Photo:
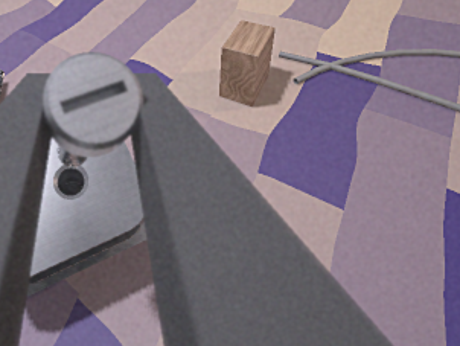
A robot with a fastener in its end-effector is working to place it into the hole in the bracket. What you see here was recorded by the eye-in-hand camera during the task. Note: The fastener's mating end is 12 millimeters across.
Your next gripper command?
Tilt the fastener's tail end 5° to the left and 12° away from the viewer, pivoting on its tip. Shift the fastener 2.2 mm to the left and 4.5 mm away from the viewer. Then slide it straight in.
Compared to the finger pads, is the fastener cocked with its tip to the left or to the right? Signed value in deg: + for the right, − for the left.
-7
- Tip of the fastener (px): (72, 151)
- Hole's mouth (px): (70, 180)
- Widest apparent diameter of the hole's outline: 28 px
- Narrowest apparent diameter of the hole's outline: 27 px
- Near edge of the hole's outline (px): (72, 195)
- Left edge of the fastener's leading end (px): (57, 153)
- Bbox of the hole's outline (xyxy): [57, 167, 84, 195]
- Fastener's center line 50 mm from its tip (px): (86, 117)
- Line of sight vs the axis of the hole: 17°
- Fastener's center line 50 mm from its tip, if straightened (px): (65, 83)
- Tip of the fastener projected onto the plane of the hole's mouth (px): (76, 189)
